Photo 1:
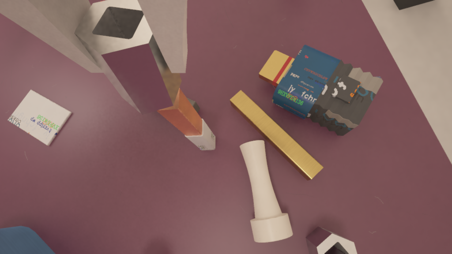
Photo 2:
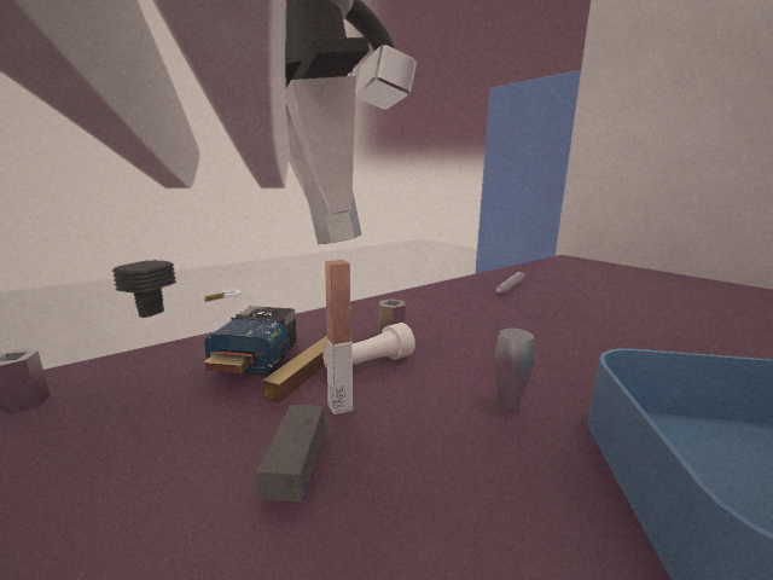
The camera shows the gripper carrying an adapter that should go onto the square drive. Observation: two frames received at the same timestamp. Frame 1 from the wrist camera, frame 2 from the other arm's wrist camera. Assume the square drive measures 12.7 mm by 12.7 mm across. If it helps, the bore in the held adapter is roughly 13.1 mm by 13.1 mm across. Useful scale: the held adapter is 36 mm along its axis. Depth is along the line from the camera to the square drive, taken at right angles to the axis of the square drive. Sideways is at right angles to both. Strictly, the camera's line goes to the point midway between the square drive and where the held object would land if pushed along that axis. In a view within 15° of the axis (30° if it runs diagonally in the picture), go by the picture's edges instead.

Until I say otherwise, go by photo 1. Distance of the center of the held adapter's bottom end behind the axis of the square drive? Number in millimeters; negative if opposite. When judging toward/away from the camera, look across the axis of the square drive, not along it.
-0.3
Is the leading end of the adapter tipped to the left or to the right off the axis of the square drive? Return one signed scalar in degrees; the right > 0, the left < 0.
-12
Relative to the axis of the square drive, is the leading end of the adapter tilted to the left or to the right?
Left
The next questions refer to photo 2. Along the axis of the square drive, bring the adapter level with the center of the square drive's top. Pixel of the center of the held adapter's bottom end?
[340, 262]
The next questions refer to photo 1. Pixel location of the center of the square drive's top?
[167, 98]
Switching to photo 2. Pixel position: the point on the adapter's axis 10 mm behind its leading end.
[336, 223]
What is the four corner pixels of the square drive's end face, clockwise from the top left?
[324, 261], [343, 259], [350, 263], [330, 265]
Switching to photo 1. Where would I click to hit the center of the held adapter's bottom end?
[152, 89]
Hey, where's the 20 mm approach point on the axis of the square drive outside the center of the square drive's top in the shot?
[150, 79]
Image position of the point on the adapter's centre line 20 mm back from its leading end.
[137, 58]
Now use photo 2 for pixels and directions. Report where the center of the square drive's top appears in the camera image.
[337, 262]
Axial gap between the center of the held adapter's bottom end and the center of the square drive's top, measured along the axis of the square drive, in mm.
14.2 mm
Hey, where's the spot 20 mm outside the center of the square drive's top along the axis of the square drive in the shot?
[336, 230]
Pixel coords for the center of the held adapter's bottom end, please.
[340, 239]
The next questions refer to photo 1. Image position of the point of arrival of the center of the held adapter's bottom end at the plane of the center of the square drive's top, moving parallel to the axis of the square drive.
[164, 101]
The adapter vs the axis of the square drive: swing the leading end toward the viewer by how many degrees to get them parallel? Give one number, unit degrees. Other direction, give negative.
-1
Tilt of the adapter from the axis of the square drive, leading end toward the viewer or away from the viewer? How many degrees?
1° toward
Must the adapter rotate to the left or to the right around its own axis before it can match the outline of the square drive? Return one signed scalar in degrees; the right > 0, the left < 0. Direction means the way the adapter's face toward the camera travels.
10
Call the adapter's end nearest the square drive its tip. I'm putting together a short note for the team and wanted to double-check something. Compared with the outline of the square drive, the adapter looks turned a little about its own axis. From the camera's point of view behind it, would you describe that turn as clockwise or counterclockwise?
Clockwise
